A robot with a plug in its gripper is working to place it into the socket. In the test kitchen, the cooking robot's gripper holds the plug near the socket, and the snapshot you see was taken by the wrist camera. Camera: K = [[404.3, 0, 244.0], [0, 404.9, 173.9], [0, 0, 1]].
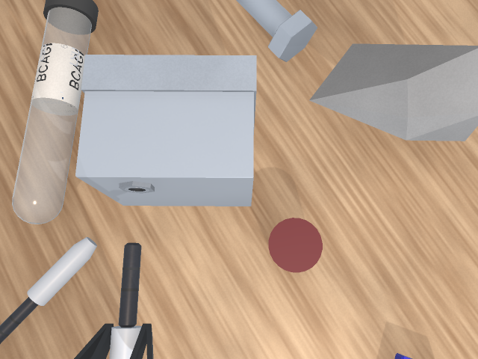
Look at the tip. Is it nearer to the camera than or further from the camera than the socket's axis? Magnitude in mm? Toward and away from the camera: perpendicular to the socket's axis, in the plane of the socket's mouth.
further, 0.2 mm
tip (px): (133,243)
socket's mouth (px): (137,189)
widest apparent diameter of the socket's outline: 18 px
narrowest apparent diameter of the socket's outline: 4 px
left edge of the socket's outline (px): (128,189)
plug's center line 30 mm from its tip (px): (127,327)
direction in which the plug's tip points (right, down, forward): [0.00, -0.97, 0.26]
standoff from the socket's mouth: 20.8 mm
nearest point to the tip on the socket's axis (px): (133,243)
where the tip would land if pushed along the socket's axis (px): (137,189)
